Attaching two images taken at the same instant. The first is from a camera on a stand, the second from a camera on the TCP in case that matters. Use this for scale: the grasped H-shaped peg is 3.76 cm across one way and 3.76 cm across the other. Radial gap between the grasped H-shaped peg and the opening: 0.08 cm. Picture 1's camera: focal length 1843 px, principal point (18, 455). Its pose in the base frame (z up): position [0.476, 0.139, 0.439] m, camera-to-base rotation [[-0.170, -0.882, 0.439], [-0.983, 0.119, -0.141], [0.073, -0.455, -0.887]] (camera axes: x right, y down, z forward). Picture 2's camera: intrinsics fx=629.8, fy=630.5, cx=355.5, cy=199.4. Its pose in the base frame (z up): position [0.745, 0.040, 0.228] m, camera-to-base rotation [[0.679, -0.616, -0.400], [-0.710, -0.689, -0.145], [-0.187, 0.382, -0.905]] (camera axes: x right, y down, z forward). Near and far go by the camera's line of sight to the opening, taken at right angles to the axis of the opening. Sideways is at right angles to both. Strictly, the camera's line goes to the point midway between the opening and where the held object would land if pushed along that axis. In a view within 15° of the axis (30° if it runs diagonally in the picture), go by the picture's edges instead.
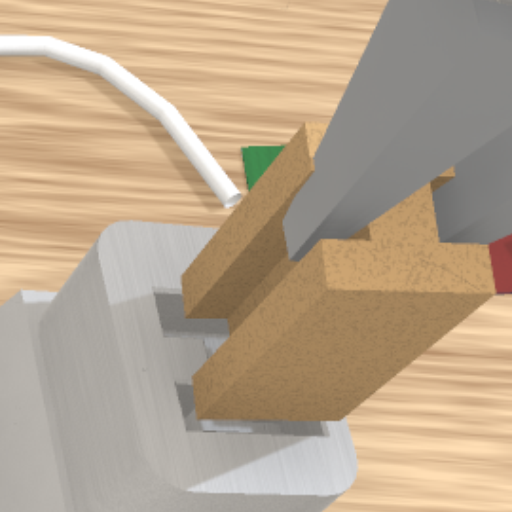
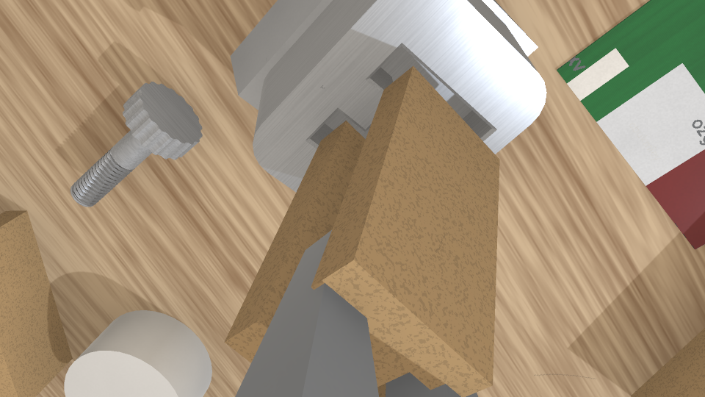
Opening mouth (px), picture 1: (240, 361)
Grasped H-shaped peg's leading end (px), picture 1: (260, 348)
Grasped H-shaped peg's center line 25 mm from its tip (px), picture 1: (298, 309)
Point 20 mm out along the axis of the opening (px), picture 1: (280, 319)
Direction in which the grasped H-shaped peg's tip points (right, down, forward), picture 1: [-0.24, 0.31, 0.92]
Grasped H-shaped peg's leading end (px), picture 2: (408, 149)
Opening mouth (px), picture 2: (401, 135)
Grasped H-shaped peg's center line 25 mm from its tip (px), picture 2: (395, 198)
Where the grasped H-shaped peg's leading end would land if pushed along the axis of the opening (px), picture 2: (405, 138)
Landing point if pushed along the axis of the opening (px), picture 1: (247, 362)
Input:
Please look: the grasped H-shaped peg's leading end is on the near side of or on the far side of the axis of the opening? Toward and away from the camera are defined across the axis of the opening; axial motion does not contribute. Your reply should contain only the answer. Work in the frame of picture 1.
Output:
Far side
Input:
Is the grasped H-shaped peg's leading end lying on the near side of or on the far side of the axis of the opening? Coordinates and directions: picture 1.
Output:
Far side
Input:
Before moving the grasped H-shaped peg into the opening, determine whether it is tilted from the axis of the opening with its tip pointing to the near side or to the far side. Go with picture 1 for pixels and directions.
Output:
Far side
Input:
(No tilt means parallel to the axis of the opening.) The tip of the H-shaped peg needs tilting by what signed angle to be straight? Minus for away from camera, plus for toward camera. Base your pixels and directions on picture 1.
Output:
+14°
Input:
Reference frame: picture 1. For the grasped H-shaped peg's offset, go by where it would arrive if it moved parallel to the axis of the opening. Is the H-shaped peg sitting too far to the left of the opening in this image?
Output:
No
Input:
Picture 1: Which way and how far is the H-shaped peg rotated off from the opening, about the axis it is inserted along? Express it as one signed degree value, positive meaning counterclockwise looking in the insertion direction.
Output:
-2°
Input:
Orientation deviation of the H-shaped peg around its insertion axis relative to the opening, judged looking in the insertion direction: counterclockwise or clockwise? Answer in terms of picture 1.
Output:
clockwise
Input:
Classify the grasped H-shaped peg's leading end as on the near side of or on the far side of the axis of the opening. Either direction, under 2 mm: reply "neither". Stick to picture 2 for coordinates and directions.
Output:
neither
